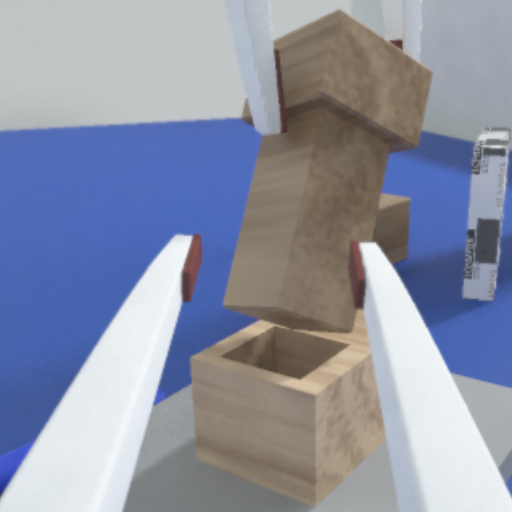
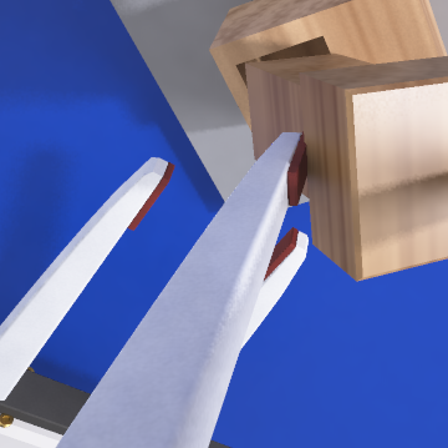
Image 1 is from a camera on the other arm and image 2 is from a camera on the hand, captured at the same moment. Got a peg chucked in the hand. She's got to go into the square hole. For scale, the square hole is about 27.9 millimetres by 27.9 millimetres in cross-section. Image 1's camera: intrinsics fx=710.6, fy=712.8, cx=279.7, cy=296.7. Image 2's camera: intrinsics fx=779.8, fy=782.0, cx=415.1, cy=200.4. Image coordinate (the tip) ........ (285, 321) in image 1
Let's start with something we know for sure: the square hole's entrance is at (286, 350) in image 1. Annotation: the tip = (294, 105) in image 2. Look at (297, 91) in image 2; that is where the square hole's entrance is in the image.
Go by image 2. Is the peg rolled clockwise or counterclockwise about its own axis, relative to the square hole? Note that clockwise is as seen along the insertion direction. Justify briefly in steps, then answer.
Across its tip, its midline runs from (291, 61) to (298, 148)
Matched to the square hole, that would run from (276, 65) to (312, 143)
So it's rolled about 21° clockwise
So: clockwise
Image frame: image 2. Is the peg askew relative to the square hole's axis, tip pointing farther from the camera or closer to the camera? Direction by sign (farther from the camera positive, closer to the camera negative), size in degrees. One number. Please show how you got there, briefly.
Tip at (294, 105)
50 mm back along its center line: (368, 140)
If it were straight, that would be at (272, 199)
The difference has a component of 64.5 px closer to the camera
At about 3.58 px/mm, that's 64.5 / 3.58 = 18.0 mm
Its tail end leans asin(18.0 / 50) = 21° that way, so its tip points farther from the camera
So: +21
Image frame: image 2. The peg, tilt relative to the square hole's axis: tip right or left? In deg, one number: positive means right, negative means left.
-22
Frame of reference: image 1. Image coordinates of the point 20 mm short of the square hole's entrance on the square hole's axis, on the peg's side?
(285, 286)
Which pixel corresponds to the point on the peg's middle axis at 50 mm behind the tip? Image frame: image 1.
(321, 159)
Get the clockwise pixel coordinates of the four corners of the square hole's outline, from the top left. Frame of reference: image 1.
(219, 356), (274, 325), (350, 344), (299, 380)
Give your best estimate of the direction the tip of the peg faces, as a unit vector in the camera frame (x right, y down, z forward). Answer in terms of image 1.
[-0.22, 0.97, -0.14]
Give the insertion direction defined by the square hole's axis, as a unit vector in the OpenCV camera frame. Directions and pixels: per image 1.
[0.02, 0.94, 0.34]
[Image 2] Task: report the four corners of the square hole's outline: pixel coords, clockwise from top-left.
(235, 65), (323, 35), (357, 117), (274, 143)
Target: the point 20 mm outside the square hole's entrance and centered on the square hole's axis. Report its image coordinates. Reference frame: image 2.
(290, 122)
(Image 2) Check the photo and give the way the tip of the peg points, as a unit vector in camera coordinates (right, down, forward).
[-0.48, -0.27, 0.83]
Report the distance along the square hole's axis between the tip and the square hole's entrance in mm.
9.3 mm
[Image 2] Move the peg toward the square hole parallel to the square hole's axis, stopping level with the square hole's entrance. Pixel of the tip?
(298, 91)
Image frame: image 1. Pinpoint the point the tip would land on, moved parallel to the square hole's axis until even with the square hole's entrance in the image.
(286, 350)
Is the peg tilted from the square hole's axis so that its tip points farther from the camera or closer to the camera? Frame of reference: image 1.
closer
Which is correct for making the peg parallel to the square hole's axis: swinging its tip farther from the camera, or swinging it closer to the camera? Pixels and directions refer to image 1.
farther
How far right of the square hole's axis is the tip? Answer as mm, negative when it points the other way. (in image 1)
0.0
